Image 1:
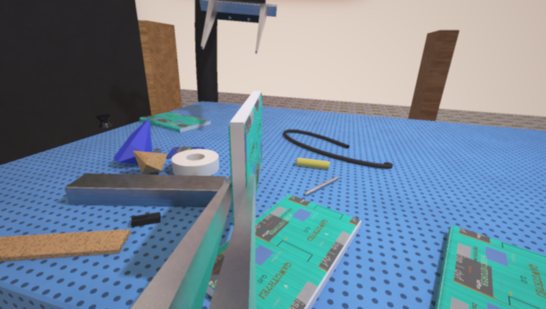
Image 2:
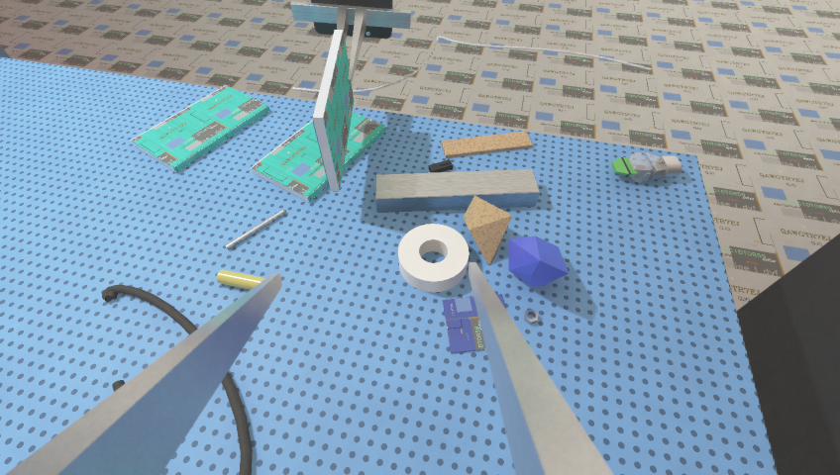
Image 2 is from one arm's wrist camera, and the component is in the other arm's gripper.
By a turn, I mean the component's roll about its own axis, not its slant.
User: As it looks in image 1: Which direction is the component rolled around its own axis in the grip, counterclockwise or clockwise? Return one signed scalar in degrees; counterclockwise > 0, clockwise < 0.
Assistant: -4
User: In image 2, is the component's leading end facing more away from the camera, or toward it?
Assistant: toward
